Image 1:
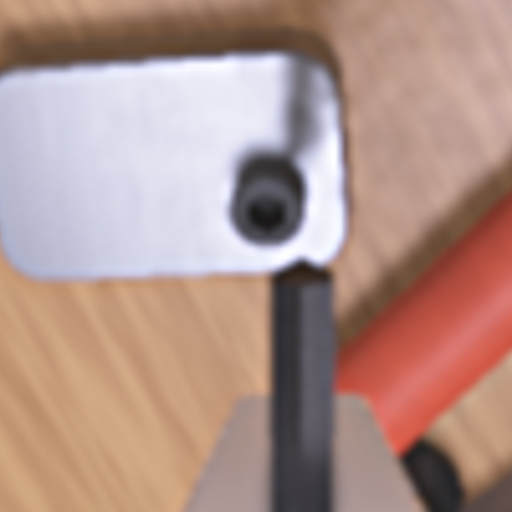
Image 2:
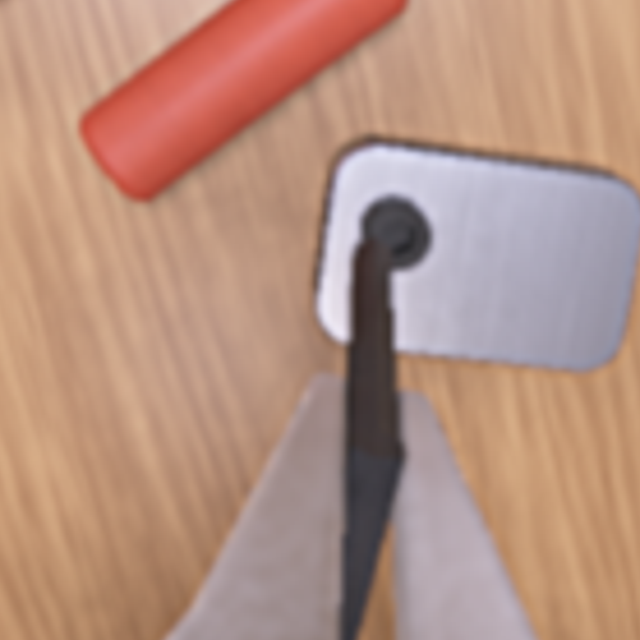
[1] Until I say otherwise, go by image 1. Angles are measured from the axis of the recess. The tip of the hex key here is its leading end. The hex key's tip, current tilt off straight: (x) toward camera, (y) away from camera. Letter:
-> y
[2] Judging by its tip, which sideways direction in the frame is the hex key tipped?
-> Left
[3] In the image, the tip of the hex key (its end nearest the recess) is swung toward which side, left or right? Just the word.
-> left
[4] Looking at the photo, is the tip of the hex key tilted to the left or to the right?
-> To the left.
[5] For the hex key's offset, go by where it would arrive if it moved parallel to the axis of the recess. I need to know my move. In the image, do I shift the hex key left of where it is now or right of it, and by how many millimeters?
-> Left of it, 7 mm
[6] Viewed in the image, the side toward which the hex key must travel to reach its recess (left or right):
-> Left
